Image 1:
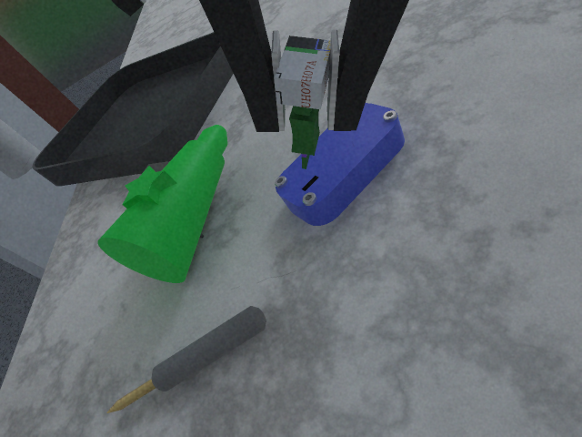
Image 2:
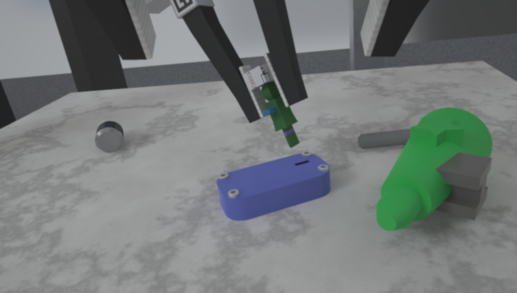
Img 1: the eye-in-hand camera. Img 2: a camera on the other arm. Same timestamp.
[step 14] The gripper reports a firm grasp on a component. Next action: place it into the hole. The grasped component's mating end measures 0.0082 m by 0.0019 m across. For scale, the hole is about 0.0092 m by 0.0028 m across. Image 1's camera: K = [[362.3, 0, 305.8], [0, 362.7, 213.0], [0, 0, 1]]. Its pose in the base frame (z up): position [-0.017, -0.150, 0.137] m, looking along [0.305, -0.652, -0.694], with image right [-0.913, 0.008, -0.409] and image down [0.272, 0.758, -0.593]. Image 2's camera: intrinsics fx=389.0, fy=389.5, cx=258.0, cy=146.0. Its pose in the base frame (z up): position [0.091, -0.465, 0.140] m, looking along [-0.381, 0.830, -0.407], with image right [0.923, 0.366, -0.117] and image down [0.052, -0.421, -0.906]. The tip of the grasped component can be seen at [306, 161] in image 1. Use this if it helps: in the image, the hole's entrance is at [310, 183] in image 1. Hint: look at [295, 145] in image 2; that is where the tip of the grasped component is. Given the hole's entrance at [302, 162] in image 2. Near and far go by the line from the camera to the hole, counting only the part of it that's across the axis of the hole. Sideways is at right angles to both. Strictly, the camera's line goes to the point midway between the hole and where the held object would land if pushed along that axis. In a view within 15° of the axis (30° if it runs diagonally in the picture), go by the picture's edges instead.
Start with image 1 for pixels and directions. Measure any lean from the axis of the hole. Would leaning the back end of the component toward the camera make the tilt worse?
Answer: Yes

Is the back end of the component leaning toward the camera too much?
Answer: Yes

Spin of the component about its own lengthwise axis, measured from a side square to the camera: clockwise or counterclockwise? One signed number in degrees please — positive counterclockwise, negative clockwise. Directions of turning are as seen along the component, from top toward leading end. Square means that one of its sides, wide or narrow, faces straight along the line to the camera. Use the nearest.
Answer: -12

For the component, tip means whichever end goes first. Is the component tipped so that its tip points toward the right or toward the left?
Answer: Its tip points toward the left.

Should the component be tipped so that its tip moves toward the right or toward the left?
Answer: Its tip should move toward the right.

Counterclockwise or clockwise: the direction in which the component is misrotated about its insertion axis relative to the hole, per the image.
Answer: counterclockwise

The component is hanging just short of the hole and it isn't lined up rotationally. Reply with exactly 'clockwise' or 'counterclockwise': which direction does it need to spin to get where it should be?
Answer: clockwise

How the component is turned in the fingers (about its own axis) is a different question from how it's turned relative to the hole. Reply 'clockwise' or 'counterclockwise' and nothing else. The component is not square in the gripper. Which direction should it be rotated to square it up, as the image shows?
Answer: counterclockwise

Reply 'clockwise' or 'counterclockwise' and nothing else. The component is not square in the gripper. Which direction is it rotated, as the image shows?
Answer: clockwise

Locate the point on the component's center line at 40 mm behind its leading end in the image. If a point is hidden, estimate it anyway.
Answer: [305, 84]

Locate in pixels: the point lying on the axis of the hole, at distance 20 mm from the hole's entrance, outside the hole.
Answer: [290, 151]

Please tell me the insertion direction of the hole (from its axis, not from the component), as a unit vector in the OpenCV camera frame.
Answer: [0.41, 0.59, 0.69]

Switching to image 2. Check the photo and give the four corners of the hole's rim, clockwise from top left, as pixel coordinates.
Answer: [294, 163], [307, 160], [309, 161], [296, 165]

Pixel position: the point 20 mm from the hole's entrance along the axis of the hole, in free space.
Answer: [299, 132]

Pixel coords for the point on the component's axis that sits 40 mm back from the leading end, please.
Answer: [267, 83]

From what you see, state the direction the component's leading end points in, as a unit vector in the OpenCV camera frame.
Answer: [0.40, 0.91, 0.07]

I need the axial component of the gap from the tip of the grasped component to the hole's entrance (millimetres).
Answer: 11.7 mm

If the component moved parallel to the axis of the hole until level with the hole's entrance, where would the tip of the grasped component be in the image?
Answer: [296, 163]

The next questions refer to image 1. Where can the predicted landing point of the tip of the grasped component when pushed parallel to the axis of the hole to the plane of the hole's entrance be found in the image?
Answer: [316, 179]
